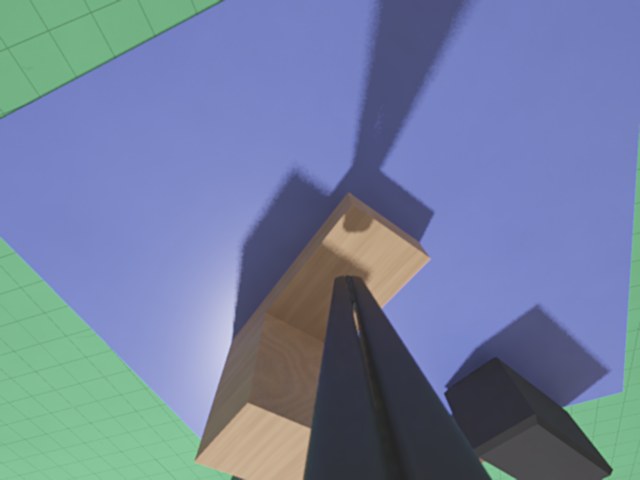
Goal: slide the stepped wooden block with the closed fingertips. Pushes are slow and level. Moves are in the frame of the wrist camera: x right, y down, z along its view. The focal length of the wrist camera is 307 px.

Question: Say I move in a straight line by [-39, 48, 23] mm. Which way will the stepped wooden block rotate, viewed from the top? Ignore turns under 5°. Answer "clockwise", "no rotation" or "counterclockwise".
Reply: counterclockwise

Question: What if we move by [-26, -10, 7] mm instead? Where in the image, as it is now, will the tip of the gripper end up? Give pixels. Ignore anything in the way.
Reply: [288, 255]

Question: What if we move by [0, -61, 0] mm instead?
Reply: [347, 137]
